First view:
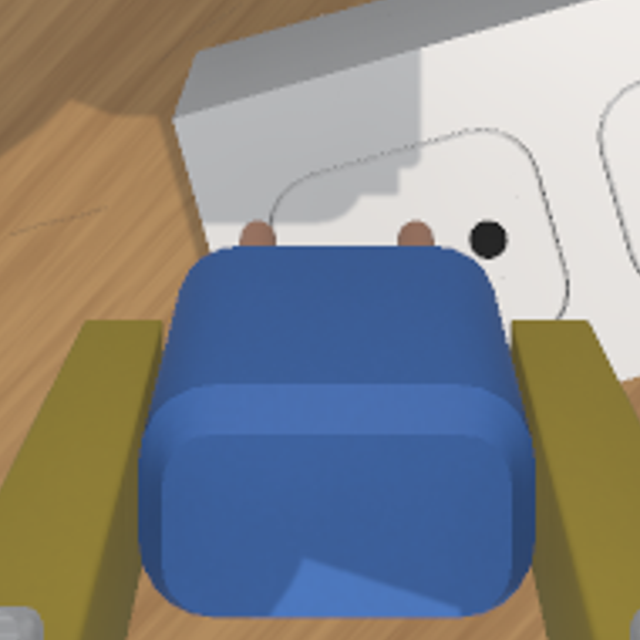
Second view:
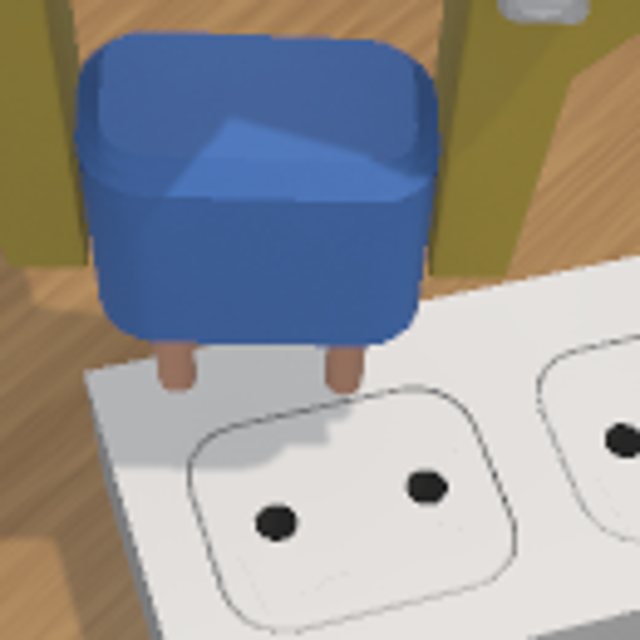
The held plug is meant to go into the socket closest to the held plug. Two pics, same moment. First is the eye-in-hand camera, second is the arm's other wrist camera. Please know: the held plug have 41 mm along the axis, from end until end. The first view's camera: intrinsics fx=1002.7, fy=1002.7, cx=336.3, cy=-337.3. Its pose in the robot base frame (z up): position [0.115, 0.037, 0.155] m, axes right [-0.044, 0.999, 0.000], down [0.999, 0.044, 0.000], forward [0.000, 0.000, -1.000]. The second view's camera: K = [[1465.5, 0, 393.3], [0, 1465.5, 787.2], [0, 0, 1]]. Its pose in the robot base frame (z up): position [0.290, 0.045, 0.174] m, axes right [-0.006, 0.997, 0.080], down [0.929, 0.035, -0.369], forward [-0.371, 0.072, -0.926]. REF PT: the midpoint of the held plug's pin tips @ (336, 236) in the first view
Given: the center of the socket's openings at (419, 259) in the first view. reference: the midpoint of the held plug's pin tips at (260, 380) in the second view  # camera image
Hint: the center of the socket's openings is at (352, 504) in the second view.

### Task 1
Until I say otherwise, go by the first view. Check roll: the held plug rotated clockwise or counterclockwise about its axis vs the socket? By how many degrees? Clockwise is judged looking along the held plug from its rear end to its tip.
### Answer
Clockwise, 16°

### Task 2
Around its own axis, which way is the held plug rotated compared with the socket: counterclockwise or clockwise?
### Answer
Clockwise

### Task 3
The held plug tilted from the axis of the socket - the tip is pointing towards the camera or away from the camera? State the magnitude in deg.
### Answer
0°

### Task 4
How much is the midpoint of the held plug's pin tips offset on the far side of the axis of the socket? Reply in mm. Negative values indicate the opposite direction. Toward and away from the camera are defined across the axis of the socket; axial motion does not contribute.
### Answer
-10

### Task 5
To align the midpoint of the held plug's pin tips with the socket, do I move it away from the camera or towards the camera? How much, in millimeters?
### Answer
Away, 10 mm

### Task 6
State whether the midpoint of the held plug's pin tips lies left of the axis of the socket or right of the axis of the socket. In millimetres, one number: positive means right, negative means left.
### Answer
-10
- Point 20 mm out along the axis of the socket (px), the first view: (433, 365)
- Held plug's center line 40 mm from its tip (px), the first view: (336, 518)
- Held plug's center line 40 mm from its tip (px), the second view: (259, 101)
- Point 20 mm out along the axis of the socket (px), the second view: (362, 403)
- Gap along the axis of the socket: 11 mm
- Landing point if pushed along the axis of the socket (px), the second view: (261, 437)
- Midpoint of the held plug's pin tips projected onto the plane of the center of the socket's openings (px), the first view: (336, 188)

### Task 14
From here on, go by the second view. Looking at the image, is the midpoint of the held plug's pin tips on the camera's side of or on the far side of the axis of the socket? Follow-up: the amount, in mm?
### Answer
Far side, 9 mm
